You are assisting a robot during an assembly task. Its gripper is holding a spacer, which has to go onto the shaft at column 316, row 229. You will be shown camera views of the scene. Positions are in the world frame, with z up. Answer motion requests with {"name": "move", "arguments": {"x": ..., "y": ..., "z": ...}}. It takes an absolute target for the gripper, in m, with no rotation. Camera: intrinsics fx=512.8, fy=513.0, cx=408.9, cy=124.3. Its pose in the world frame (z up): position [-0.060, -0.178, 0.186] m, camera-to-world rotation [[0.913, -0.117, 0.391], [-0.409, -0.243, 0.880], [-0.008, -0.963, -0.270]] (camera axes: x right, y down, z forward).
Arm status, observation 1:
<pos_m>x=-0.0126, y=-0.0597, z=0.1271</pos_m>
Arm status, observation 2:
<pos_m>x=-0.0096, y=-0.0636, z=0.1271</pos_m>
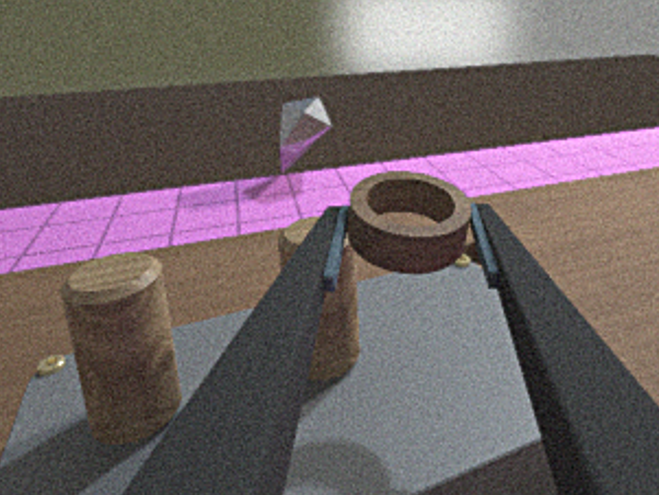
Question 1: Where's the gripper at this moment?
x=-0.0096, y=-0.0636, z=0.1271

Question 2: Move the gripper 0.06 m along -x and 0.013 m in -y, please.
{"name": "move", "arguments": {"x": -0.0696, "y": -0.0766, "z": 0.1271}}

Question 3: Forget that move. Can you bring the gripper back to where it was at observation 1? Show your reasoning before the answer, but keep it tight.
Now at x=-0.0096, y=-0.0636, z=0.1271
Move by x=-0.0030, y=0.0039, z=0.0000
x: -0.0096 - 0.0030 = -0.0126
y: -0.0636 + 0.0039 = -0.0597
z: 0.1271 + 0.0000 = 0.1271
Answer: {"name": "move", "arguments": {"x": -0.0126, "y": -0.0597, "z": 0.1271}}
